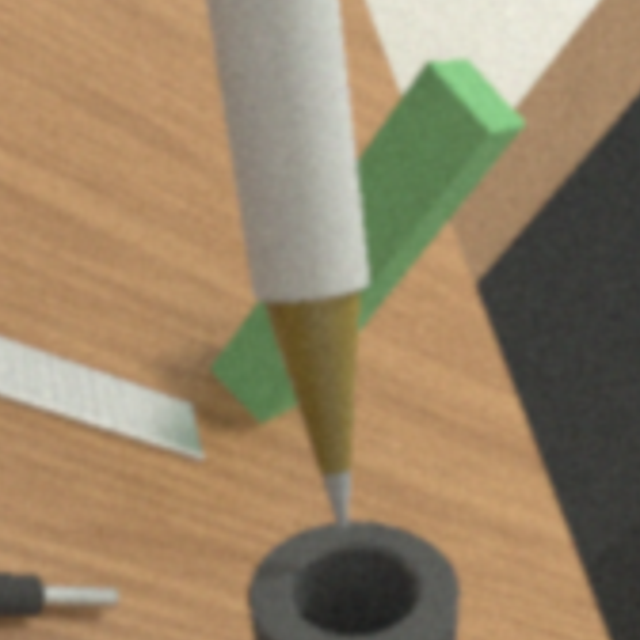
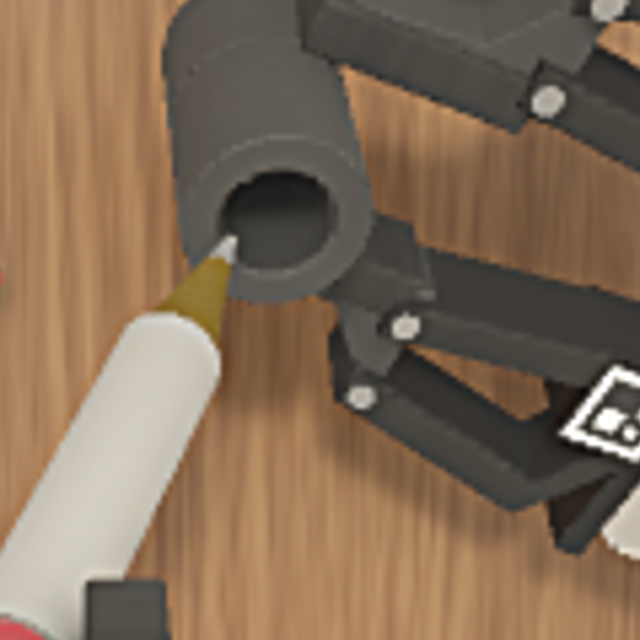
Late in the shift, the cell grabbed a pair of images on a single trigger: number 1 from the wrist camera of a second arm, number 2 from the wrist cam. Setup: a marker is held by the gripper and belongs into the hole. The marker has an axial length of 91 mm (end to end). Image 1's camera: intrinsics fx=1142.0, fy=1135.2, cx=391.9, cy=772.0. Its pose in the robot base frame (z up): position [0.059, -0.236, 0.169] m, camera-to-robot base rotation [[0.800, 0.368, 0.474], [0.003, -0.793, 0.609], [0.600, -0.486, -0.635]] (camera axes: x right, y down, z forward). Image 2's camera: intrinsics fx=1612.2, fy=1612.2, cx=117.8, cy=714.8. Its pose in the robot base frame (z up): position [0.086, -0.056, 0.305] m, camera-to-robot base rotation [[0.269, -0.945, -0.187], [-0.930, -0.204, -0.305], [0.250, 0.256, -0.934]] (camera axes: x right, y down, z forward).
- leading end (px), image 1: [342, 524]
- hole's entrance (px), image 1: [354, 588]
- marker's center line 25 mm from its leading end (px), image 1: [314, 315]
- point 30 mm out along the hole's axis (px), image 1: [346, 377]
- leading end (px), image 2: [231, 239]
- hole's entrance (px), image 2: [276, 224]
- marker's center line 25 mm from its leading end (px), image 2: [176, 345]
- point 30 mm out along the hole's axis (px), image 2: [301, 363]
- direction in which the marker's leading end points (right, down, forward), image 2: [0.32, -0.71, 0.62]
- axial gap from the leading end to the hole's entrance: 5 mm
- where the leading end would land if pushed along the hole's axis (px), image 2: [228, 219]
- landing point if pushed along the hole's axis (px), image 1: [343, 552]

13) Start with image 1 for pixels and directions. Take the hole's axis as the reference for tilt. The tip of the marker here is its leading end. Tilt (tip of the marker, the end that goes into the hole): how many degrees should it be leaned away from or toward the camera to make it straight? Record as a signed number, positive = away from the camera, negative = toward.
20°

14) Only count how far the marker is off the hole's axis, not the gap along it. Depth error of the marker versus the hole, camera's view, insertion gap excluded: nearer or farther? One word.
farther

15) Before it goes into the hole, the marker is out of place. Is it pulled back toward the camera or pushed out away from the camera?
Pushed out

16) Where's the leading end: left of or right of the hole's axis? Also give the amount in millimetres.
1 mm left

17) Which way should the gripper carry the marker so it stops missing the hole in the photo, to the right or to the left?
It should carry it to the right.

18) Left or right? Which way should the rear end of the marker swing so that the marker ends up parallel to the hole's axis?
right

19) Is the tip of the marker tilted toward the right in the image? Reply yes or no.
yes
